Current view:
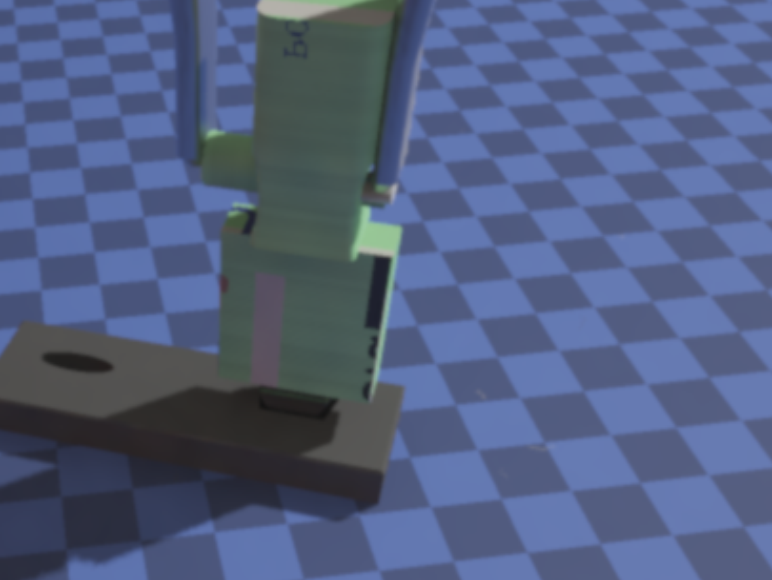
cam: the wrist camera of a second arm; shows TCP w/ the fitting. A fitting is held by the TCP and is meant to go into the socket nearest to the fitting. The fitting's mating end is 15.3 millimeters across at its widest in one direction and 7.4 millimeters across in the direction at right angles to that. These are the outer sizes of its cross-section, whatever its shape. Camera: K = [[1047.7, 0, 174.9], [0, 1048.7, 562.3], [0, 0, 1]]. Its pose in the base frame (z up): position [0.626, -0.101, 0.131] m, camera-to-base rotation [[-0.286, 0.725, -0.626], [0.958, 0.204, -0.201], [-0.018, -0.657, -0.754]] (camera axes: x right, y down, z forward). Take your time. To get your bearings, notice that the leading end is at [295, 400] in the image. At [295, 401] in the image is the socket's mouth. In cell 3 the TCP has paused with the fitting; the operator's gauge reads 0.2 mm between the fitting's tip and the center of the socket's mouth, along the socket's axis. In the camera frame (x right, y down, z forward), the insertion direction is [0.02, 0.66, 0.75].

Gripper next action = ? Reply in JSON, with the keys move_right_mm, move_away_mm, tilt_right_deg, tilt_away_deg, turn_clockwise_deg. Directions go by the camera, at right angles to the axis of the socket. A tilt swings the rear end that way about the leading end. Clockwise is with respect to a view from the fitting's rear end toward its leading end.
{"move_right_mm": 0.0, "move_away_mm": 0.0, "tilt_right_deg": 0, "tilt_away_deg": 0, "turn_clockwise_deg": 0}
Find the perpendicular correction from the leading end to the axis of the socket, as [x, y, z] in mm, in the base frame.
[0.0, 0.0, 0.0]
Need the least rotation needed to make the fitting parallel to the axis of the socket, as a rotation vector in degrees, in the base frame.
[0, 0, 0]
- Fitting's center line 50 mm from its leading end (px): [319, 132]
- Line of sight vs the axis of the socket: 50°
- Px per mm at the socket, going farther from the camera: 3.6
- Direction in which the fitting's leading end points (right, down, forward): [0.02, 0.66, 0.75]
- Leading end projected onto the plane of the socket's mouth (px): [295, 401]
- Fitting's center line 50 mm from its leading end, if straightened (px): [319, 132]
